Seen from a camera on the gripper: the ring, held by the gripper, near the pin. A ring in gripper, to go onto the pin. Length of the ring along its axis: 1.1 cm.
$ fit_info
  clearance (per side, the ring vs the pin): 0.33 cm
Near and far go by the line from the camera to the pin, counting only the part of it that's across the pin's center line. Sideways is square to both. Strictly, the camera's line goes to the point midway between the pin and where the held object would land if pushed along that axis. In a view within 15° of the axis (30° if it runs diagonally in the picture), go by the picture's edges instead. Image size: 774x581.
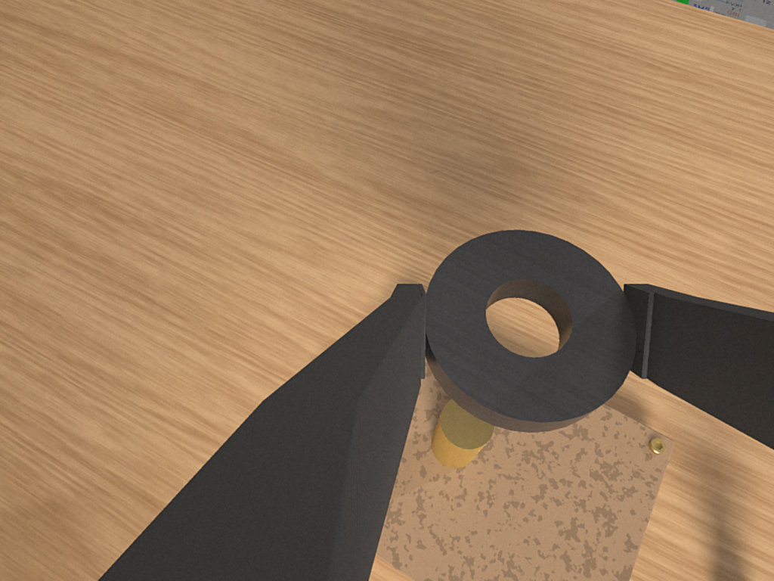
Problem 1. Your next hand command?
Shift the ring 24.4 mm nearer to the camera. Then slide it straight on.
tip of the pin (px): [467, 421]
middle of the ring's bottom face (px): [518, 333]
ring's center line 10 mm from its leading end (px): [527, 318]
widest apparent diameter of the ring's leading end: 203 px
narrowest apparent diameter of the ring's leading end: 175 px
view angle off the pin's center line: 16 degrees
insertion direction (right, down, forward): [0.00, 0.47, 0.88]
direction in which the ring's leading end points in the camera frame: [-0.01, 0.47, 0.88]
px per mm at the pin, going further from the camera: 3.2
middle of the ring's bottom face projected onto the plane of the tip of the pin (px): [505, 357]
